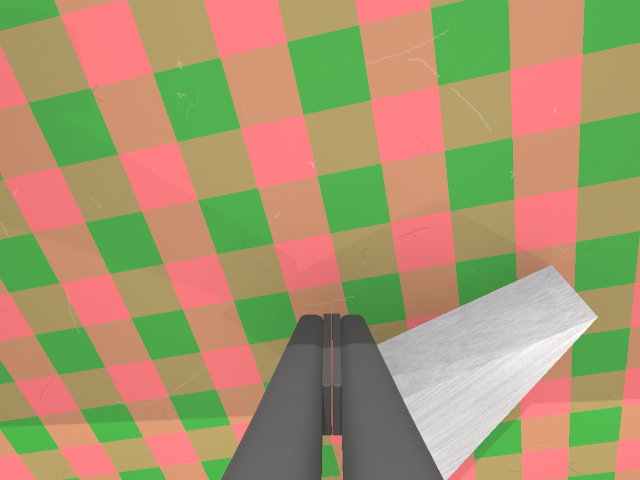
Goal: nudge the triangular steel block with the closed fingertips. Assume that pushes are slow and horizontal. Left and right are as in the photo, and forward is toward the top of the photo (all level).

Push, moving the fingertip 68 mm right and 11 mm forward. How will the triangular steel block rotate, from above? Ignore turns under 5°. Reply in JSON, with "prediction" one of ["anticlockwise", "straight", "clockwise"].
{"prediction": "clockwise"}

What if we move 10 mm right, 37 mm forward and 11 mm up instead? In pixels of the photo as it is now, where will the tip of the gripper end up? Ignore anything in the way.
(376, 243)

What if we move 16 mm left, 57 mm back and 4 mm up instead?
(283, 477)
